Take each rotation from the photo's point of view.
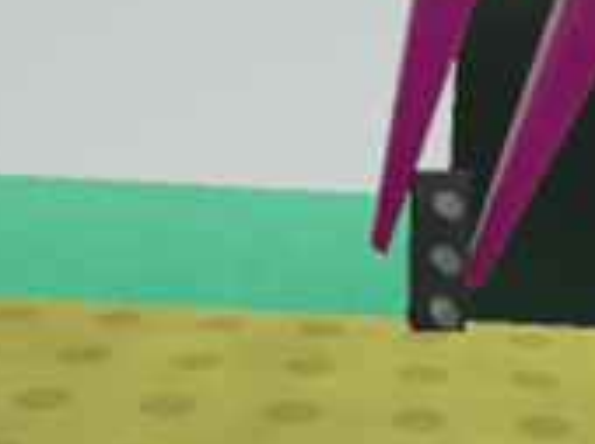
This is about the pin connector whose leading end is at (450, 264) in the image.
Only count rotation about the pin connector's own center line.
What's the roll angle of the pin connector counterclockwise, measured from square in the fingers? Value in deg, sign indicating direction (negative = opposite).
18.7
